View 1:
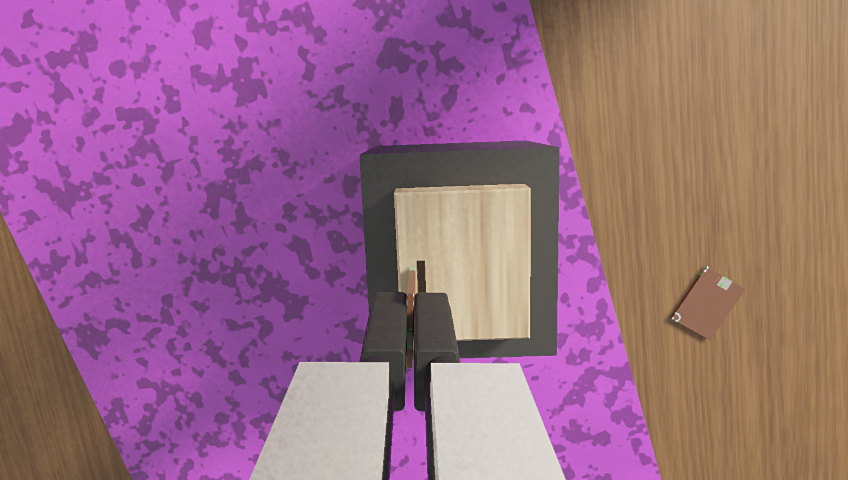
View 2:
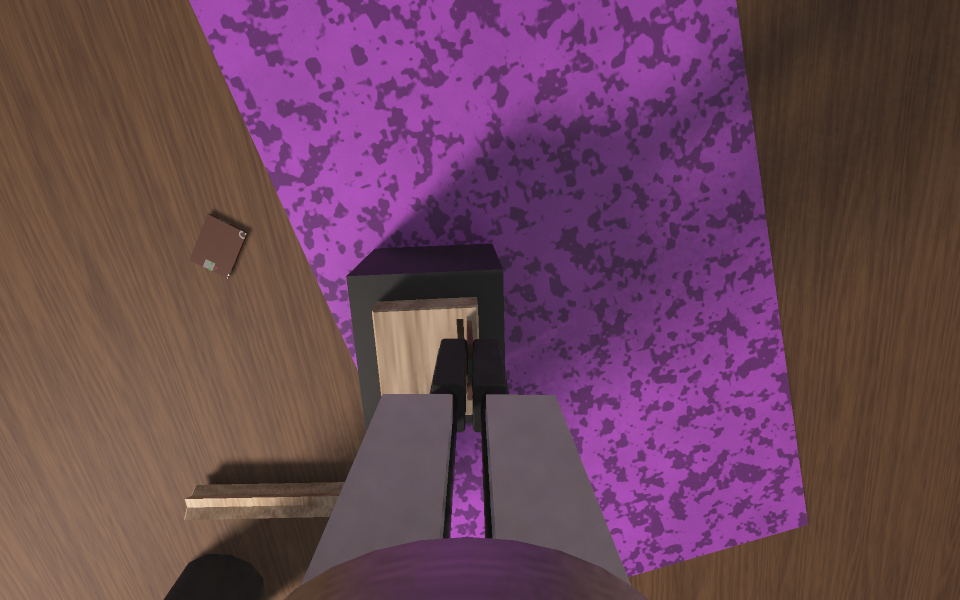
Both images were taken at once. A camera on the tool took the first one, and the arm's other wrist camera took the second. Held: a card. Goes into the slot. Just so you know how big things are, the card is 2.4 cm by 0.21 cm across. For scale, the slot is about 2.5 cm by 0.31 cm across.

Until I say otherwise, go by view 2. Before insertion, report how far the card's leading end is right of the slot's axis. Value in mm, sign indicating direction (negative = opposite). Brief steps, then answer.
Leading end at (468, 341), slot at (461, 344)
Gap along the axis ≈ 0.2 mm
Pushed straight in, it lands at (468, 341)
Its miss has a component of 7.6 px right
Scale that way ≈ 2.2 px/mm
Offset = 7.6 / 2.2 = 3.5 mm
Answer: 3.5

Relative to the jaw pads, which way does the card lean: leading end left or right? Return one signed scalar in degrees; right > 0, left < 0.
-1

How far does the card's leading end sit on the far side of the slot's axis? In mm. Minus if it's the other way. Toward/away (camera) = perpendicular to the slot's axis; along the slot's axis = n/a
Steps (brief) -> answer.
View 2: leading end at (468, 341), slot at (461, 344)
View 1: leading end at (412, 298), slot at (421, 294)
Let g be the gap along the axis, d the offset away from view 2's camera, and s the offset to the right in view 2
s ≈ 3.5 mm
In view 2 it looks -1.4 mm out along the axis: 0.38 g + 0.92 d - 0.02 s = -1.4
In view 1 it looks 1.7 mm out along the axis: 0.3 g - 0.95 d + 0.05 s = 1.7
Solving: g = 0.2 mm, d = -1.5 mm
Answer: -1.5
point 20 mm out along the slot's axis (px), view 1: (421, 313)
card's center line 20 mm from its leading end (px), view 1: (410, 317)
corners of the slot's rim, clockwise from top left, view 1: (416, 260), (424, 260), (427, 327), (419, 327)
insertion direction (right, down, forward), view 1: [0.01, -0.21, 0.98]
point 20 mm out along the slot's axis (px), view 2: (461, 363)
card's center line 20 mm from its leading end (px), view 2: (469, 359)
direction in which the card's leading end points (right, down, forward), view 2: [-0.04, -0.29, 0.96]
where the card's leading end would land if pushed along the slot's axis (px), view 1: (412, 298)
